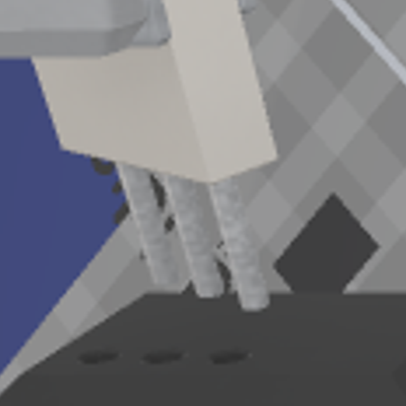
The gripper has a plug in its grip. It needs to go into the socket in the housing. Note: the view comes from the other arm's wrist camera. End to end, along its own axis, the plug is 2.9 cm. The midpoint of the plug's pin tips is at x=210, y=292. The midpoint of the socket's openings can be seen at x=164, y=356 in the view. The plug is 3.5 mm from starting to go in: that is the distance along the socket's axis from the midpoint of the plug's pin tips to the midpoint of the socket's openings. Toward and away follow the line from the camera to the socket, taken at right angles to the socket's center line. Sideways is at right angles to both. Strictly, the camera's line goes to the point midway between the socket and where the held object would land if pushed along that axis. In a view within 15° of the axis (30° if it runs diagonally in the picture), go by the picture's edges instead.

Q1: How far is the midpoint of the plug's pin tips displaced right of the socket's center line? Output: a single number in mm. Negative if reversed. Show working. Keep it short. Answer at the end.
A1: Tip at x=210, y=292, socket at x=164, y=356
Gap along the axis ≈ 3.5 mm
Pushed straight in, it lands at x=220, y=333
Its miss has a component of 60.7 px right
Scale that way ≈ 13.98 px/mm
Offset = 60.7 / 13.98 = 4.3 mm
=> 4.3
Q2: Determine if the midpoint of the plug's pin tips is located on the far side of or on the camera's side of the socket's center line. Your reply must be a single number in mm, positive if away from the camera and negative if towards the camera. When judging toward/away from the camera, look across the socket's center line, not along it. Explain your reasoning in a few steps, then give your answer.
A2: Tip at x=210, y=292, socket at x=164, y=356
Gap along the axis ≈ 3.5 mm
Pushed straight in, it lands at x=220, y=333
Its miss has a component of 14.1 px away from the camera
Scale that way ≈ 3.99 px/mm
Offset = 14.1 / 3.99 = 3.5 mm
=> 3.5
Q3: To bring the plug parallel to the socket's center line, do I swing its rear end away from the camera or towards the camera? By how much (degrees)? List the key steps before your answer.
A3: If it were straight, the plug would be seen about 73° from end-on
It's seen about 68° from end-on
Its rear end leans 73 - 68 = 5° towards the camera, so its tip points away from the camera
=> away, 5°
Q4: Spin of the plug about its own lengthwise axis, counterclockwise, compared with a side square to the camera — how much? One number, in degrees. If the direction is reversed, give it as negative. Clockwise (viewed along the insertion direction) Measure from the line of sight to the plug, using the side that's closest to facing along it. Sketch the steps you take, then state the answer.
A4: Across its tip, its midline runs from x=201, y=296 to x=220, y=288
Square to the camera, that would run from x=198, y=294 to x=223, y=290
So it's rolled about 34° counterclockwise
=> 34
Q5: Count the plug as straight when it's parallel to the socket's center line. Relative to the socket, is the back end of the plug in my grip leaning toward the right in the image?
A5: No
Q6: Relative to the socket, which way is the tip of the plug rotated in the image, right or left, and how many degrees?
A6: Right, 2 degrees
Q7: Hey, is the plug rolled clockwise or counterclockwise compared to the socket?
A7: clockwise
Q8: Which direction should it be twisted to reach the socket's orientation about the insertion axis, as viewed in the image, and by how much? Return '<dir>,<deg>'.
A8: counterclockwise,26
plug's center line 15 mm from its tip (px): x=156, y=108
